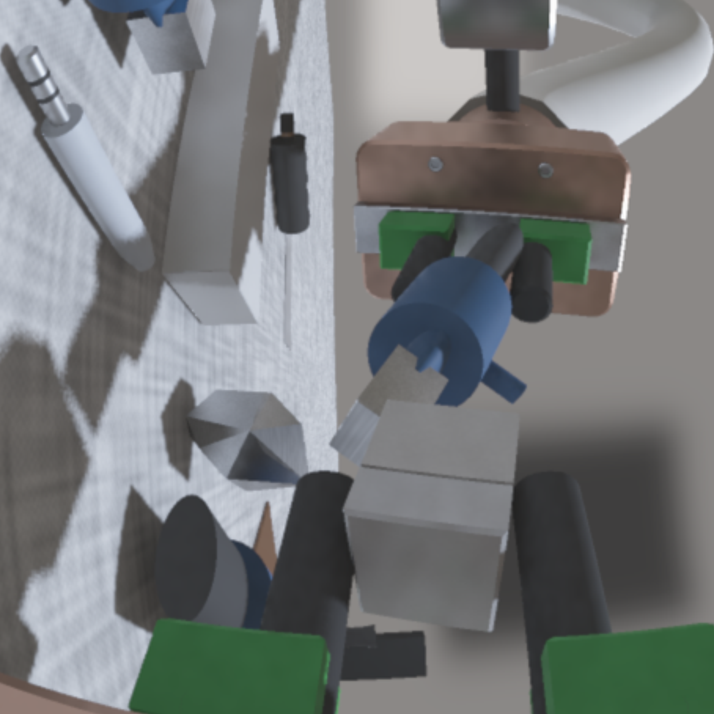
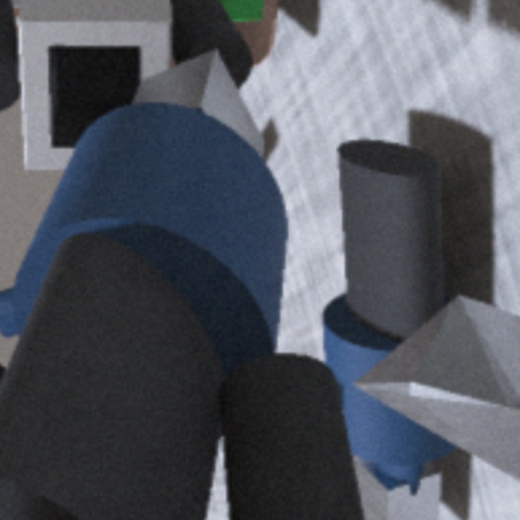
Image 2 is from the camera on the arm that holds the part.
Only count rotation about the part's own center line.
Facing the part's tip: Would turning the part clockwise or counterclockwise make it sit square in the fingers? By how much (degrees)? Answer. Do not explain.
Counterclockwise, 29.8 degrees
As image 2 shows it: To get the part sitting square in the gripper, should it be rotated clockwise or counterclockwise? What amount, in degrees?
Clockwise, 29.8 degrees
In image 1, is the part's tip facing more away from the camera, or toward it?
Toward
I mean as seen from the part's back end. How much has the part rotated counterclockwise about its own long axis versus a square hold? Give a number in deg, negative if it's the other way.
29.8
